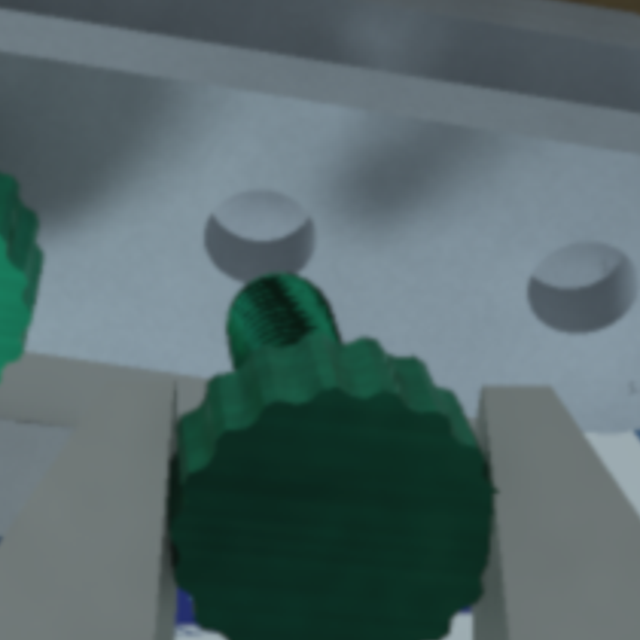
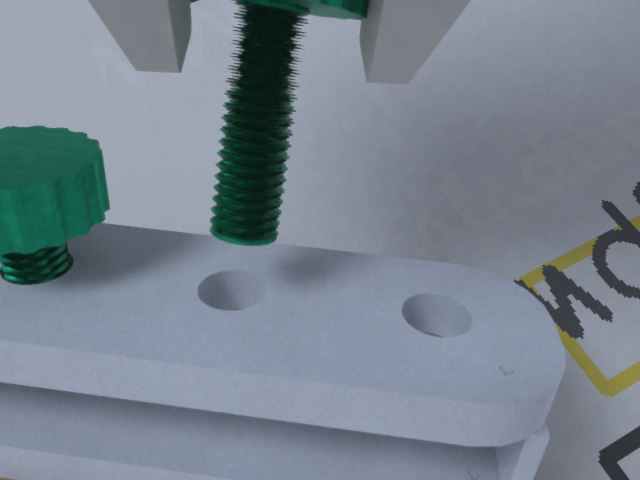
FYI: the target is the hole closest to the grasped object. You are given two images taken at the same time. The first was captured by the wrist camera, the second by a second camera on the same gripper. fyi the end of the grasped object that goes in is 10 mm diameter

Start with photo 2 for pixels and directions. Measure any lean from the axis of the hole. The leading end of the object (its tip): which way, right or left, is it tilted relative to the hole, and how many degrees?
Left, 7°
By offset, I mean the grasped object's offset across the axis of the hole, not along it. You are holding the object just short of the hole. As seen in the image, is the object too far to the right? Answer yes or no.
Yes
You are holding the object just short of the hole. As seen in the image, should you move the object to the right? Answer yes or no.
No
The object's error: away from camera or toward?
Toward the camera.
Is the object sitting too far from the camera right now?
No
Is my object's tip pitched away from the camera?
No.
